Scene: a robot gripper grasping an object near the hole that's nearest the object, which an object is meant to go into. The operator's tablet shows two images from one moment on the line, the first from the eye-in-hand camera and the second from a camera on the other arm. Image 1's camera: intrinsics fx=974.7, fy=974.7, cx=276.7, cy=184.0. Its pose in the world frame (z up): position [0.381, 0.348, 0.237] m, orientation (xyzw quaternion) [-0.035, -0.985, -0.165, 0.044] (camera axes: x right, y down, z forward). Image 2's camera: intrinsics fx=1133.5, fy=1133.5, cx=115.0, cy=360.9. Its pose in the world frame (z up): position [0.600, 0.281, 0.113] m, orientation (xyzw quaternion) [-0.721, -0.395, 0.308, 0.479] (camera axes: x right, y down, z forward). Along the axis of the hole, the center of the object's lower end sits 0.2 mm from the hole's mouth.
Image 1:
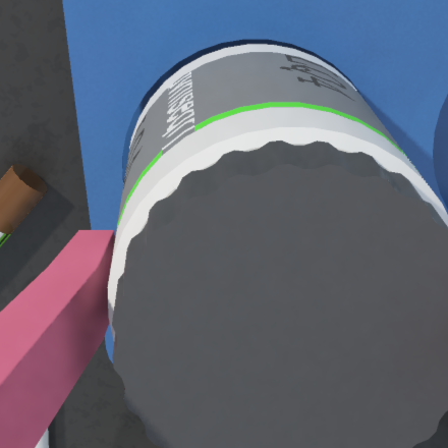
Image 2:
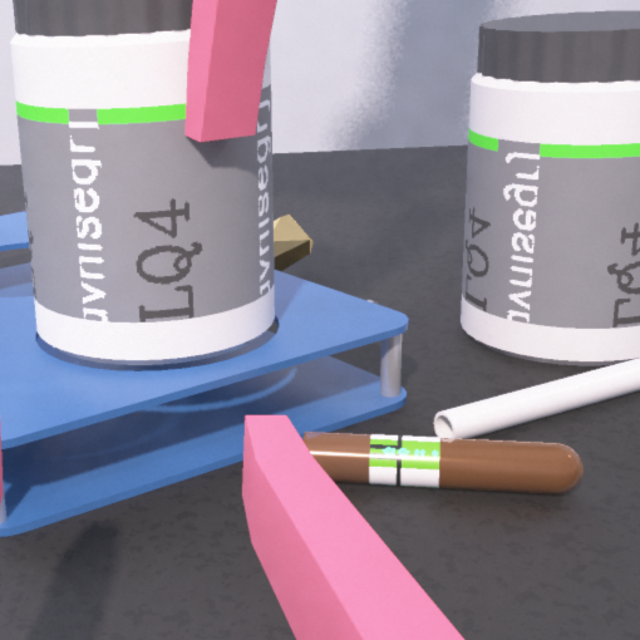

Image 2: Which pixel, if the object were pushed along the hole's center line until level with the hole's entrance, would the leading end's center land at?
[155, 326]
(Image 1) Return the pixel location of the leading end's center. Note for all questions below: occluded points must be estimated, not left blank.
[256, 168]
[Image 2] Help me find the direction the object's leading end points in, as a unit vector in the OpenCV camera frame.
[0.06, 0.93, 0.35]
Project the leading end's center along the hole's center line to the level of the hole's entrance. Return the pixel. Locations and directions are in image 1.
[255, 168]
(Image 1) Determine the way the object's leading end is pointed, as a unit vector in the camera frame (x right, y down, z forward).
[-0.10, -0.32, 0.94]
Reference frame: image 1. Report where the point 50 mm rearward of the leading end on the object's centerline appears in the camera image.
[276, 251]
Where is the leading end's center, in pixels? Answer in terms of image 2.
[155, 325]
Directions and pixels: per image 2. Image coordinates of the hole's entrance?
[156, 326]
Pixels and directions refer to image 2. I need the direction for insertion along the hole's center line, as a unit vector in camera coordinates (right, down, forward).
[0.07, 0.93, 0.35]
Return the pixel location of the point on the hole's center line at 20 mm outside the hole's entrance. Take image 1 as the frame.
[260, 196]
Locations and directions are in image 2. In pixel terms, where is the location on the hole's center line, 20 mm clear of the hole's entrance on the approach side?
[152, 249]
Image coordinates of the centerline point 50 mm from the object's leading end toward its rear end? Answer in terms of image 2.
[144, 124]
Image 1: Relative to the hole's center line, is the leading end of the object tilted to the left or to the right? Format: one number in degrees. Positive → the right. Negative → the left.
0
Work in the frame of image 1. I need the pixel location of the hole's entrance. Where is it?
[253, 168]
